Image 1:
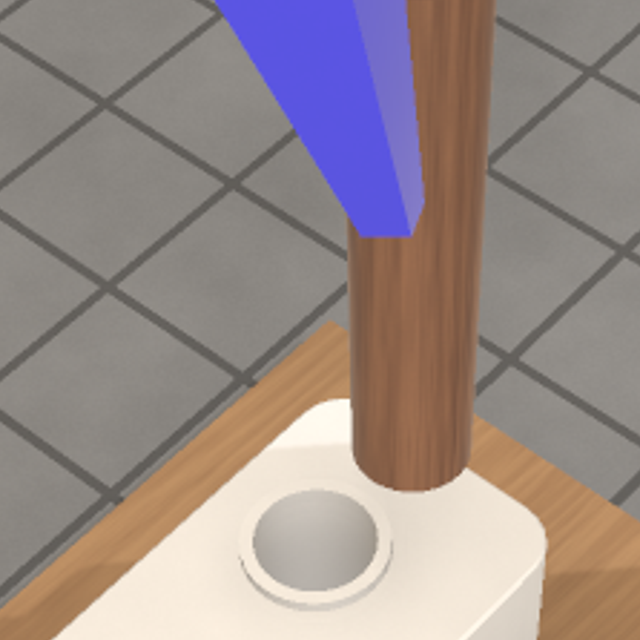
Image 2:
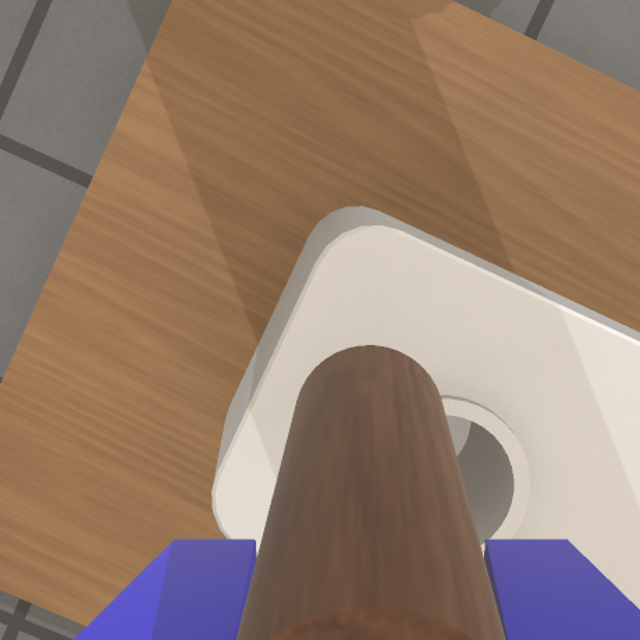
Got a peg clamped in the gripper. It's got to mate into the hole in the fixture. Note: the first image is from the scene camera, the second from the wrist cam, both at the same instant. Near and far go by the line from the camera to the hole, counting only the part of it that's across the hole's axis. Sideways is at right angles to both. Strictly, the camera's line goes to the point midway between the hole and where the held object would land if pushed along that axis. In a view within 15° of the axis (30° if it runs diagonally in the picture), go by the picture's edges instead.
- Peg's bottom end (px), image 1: (411, 447)
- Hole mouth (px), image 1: (315, 539)
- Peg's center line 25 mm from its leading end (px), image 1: (413, 339)
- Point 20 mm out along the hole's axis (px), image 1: (309, 469)
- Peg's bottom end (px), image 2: (369, 418)
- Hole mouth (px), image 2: (441, 486)
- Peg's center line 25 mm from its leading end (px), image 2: (369, 468)
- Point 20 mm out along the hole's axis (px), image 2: (459, 528)
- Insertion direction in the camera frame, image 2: [-0.04, -0.11, 0.99]
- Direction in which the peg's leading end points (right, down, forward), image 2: [0.03, -0.12, 0.99]
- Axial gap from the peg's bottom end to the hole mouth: 16 mm
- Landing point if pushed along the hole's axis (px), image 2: (361, 394)
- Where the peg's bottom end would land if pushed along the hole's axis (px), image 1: (412, 503)

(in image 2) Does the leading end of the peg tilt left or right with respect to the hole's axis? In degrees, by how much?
4° right

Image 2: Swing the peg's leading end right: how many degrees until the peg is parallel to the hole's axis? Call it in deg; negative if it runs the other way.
-4

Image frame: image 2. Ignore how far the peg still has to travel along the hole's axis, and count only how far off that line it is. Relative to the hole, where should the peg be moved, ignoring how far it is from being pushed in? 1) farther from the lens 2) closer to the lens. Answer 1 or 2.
1

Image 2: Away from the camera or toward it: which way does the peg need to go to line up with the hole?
away

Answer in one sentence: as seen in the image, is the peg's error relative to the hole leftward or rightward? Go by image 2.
Its error is leftward.

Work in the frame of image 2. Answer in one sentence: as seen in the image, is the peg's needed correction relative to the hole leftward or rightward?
Its needed correction is rightward.
